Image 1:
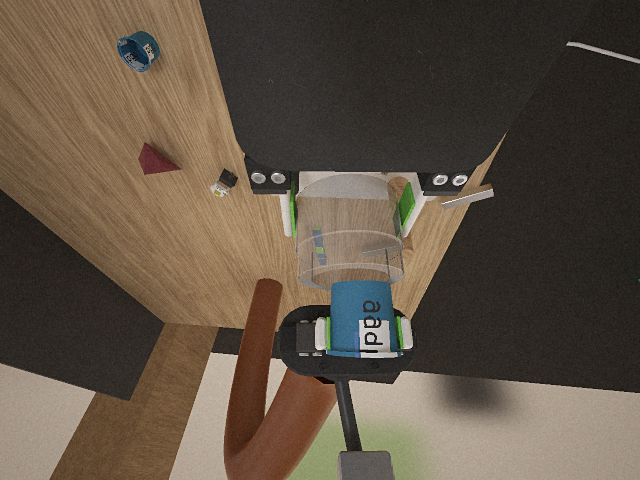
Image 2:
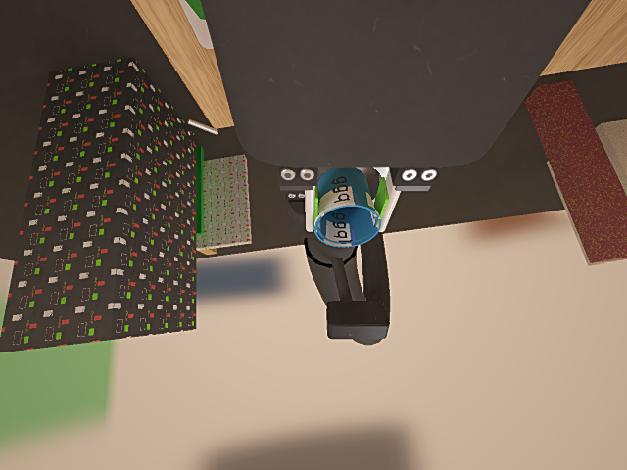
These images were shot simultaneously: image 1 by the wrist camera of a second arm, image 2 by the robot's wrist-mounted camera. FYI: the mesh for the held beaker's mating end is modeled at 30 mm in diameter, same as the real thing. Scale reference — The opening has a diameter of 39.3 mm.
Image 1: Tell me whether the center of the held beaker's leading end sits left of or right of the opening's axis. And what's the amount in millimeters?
Right, 5.1 mm

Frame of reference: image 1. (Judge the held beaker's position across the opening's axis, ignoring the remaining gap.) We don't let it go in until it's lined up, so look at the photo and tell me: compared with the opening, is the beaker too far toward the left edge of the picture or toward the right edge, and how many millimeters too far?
Toward the right edge, 5.1 mm

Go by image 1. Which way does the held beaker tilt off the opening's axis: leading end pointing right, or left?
Right

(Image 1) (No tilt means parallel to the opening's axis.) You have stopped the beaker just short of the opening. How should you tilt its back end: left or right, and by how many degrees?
Right, 2°

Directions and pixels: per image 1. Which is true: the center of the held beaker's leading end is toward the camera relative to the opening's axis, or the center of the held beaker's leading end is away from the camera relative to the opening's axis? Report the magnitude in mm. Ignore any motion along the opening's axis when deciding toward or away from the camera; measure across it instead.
Away, 4.6 mm

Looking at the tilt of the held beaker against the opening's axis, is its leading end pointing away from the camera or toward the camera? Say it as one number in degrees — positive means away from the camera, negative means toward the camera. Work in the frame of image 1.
-4

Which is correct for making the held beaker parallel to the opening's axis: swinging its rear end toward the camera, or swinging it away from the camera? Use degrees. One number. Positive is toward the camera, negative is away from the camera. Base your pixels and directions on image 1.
4

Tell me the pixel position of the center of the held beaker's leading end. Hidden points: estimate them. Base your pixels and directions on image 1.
[360, 285]

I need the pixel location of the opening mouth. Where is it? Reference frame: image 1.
[350, 279]

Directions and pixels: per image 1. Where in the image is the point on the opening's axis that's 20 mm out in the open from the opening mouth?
[352, 320]

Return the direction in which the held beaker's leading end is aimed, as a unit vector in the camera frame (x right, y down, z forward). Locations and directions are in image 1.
[0.02, -0.96, 0.29]

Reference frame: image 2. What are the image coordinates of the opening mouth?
[350, 187]

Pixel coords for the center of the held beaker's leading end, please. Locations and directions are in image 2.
[342, 186]

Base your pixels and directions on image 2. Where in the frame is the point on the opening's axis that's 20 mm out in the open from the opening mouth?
[353, 213]

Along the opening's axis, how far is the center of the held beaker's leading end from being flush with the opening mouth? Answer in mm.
2.1 mm

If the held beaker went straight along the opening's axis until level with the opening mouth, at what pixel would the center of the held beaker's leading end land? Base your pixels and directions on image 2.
[341, 183]

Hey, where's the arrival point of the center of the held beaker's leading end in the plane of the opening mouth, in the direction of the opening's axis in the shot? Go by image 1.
[360, 281]
